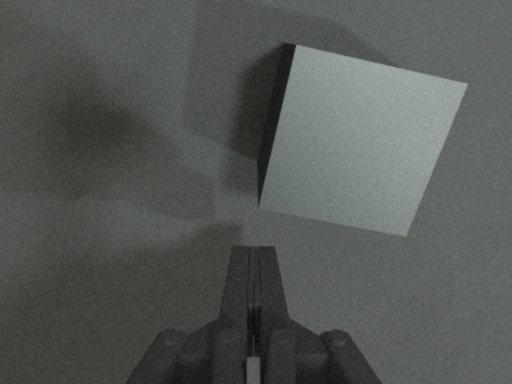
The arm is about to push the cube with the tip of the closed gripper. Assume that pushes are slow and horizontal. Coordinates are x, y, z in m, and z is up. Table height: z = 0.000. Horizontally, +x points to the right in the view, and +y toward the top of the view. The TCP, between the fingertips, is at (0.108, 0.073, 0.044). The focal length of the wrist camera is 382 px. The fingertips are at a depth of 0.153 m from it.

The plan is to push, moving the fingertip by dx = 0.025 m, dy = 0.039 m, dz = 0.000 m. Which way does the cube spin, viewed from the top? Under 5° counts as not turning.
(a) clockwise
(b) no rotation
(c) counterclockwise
b

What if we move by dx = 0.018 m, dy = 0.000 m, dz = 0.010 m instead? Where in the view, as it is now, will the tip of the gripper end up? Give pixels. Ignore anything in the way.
(301, 284)

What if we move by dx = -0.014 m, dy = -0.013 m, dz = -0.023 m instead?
(223, 266)
